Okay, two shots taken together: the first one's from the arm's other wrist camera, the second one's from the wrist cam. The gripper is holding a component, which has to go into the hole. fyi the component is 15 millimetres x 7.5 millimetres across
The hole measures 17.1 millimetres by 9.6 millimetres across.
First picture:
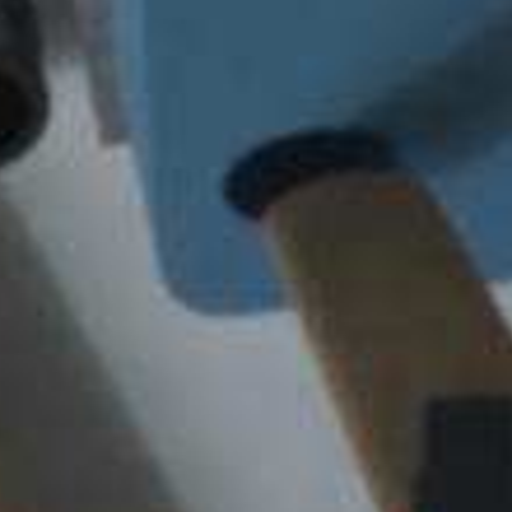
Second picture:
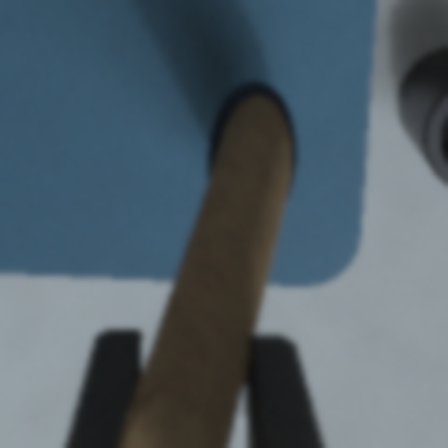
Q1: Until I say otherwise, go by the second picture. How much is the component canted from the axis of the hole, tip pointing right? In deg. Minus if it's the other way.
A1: 7

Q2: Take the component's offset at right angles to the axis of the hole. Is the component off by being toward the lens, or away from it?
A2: Toward the lens, 1.3 mm.

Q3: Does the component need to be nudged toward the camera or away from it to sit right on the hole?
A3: Away from it

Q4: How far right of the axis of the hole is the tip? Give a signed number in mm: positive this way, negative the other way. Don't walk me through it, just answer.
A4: 0.4

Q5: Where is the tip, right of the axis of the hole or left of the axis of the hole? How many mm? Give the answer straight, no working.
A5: Right, 0.4 mm

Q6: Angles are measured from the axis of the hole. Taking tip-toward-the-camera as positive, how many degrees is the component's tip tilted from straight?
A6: -2 degrees
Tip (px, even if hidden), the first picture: [349, 213]
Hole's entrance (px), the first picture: [321, 178]
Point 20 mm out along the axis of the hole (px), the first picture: [361, 294]
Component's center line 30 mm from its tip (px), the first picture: [420, 359]
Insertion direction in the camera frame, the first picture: [-0.22, -0.33, 0.92]
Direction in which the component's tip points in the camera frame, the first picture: [-0.23, -0.22, 0.95]
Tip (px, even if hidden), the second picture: [256, 163]
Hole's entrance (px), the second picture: [251, 157]
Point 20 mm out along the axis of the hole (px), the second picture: [259, 218]
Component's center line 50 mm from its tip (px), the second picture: [207, 333]
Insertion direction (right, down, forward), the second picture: [-0.03, -0.14, 0.99]
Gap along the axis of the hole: 6.4 mm
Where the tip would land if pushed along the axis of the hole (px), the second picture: [253, 145]
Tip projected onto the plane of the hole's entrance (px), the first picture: [336, 178]

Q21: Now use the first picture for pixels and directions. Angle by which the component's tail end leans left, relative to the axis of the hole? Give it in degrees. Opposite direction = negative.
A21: -3

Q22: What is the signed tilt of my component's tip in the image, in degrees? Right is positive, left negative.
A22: -3°

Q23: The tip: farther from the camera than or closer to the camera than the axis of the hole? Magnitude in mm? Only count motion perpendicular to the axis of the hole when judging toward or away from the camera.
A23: Farther, 0.5 mm
